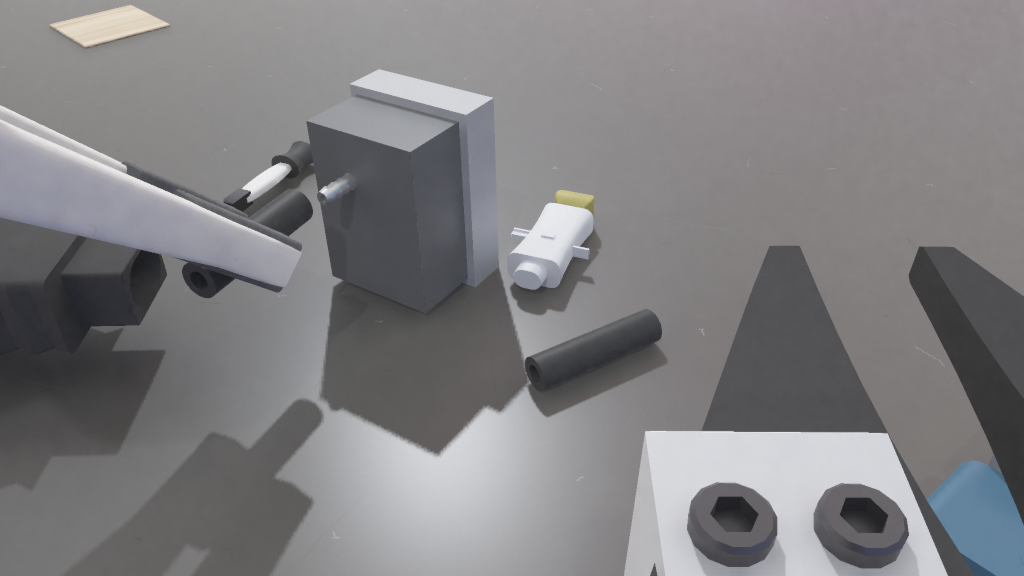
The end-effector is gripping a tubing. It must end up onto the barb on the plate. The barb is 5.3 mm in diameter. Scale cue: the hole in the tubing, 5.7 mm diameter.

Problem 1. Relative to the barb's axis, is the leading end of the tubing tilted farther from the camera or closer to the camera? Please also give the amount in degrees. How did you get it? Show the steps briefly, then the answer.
If it were straight, the tubing would be seen about 55° from end-on
It's seen about 48° from end-on
Its rear end leans 55 - 48 = 7° closer to the camera, so its leading end points farther from the camera
Final answer: Farther, 7°

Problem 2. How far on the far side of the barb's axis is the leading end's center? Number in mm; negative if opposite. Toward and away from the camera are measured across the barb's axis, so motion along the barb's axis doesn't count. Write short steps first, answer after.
Leading end at [298, 204], barb at [322, 198]
Gap along the axis ≈ 5.9 mm
Pushed straight on, it lands at [312, 196]
Its miss has a component of 6.8 px farther from the camera
Scale that way ≈ 2.0 px/mm
Offset = 6.8 / 2.0 = 3.4 mm
Final answer: 3.4

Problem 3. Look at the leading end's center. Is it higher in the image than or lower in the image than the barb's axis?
Higher

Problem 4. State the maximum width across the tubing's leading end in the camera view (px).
37 px

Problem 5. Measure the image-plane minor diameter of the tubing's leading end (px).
24 px

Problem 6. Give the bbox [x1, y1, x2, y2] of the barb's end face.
[316, 192, 327, 204]

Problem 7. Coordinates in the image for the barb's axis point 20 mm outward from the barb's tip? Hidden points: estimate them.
[272, 229]

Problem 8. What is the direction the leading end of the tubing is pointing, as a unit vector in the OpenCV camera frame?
[0.42, -0.53, 0.74]

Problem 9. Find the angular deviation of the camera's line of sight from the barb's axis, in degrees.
54°

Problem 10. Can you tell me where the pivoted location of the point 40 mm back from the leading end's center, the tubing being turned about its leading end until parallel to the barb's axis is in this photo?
[188, 271]

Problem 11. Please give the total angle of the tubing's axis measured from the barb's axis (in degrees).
8°
